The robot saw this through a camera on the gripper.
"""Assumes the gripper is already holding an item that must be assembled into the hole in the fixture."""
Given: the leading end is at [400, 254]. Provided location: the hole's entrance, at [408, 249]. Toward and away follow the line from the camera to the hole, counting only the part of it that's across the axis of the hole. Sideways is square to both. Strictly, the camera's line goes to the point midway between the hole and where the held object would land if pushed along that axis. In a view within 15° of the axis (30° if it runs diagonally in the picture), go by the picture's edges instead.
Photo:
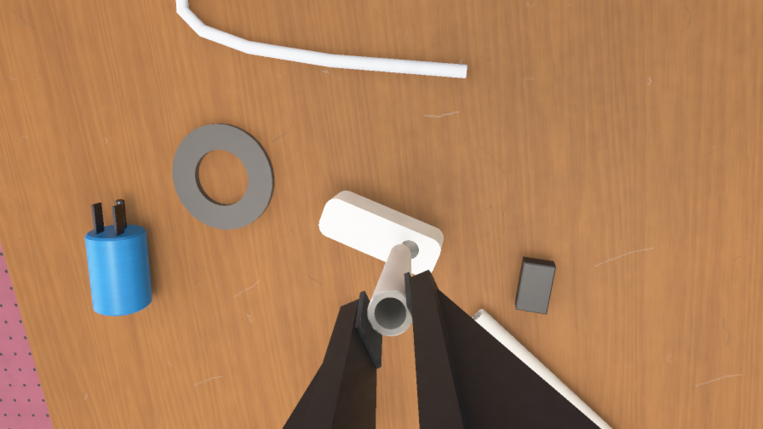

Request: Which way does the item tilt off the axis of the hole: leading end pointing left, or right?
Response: Left
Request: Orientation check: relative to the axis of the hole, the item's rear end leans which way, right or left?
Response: Right
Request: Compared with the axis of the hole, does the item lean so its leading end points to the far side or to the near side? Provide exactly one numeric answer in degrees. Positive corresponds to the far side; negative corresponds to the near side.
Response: 15
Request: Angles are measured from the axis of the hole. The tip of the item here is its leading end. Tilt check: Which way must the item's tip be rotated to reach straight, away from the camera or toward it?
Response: The tip must be rotated 15° toward the camera.
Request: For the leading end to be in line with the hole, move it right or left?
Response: Right
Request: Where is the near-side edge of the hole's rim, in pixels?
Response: [412, 241]
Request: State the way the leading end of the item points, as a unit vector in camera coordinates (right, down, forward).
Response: [0.05, -0.02, 1.00]
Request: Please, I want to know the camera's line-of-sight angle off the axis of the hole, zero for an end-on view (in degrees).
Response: 19
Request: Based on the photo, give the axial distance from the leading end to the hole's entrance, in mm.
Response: 15.0
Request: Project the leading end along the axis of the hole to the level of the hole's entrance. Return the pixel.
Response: [404, 245]
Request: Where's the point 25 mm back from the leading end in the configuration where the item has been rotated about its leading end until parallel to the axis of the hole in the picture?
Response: [391, 272]
